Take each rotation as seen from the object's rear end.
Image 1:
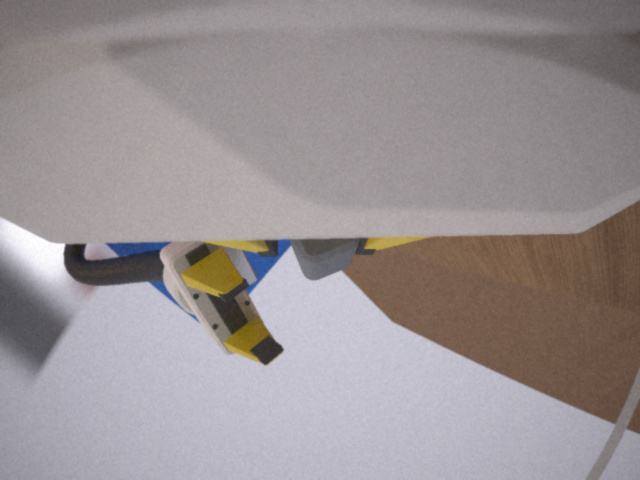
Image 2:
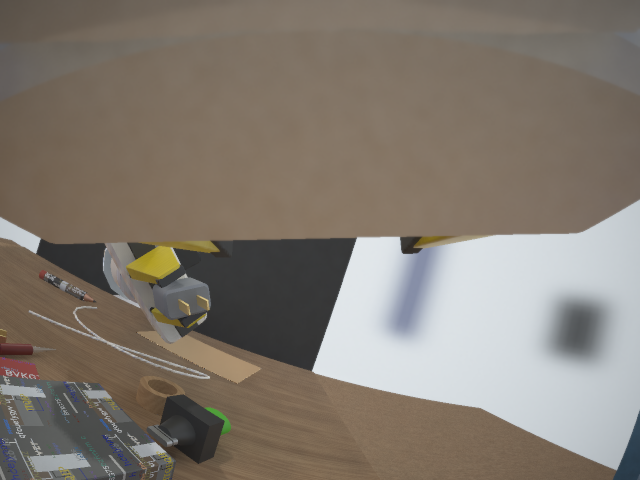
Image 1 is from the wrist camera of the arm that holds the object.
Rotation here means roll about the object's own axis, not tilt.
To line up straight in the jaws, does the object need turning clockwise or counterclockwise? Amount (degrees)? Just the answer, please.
clockwise, 21 degrees

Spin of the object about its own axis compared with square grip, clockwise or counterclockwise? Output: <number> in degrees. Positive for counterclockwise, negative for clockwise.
+21

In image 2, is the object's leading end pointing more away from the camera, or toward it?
toward
